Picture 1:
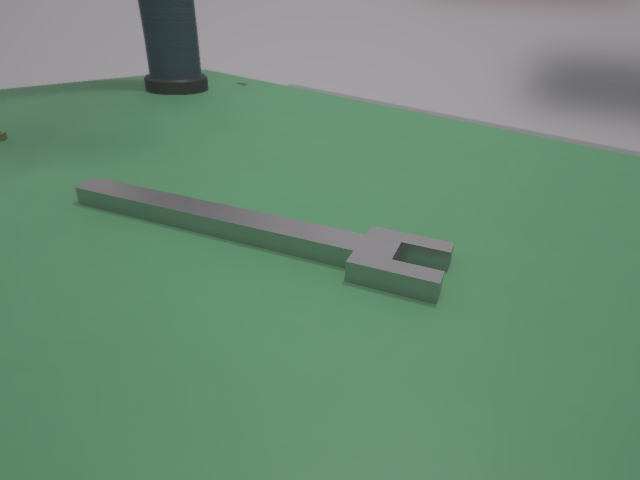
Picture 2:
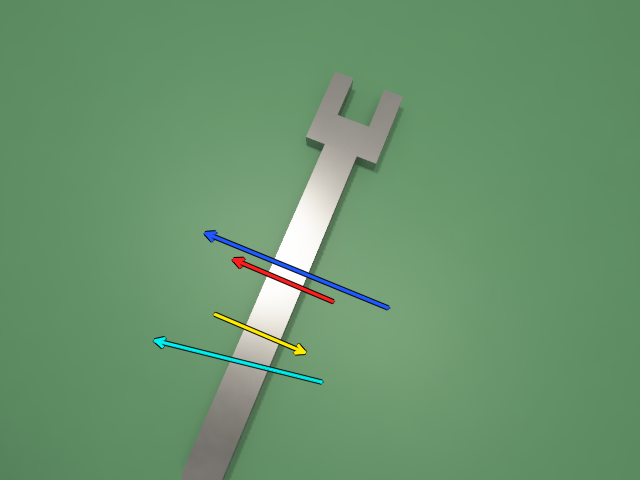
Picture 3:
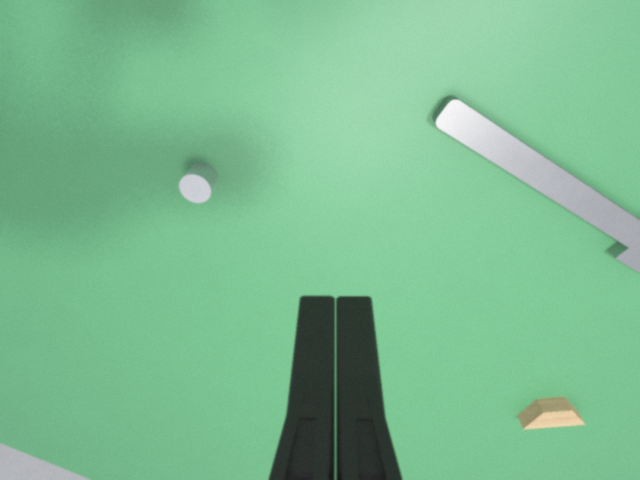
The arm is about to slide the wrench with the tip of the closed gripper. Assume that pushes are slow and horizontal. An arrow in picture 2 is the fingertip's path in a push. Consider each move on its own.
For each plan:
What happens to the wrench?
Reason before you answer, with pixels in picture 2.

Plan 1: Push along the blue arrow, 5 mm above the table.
Center of mass: [299, 250]
Path: [387, 307] to [206, 233]
Looking along the push, its line passes 11 mm left of the center of mass.
Pushing on the left turns it clockwise.
Answer: It slides, and turns clockwise by about 35° (seen from above).

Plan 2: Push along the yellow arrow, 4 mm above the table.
Center of mass: [299, 250]
Path: [215, 314] to [304, 352]
Looking along the push, its line passes 52 mm right of the center of mass.
Pushing on the right turns it counterclockwise.
Answer: It slides, and turns counterclockwise by about 20° (seen from above).
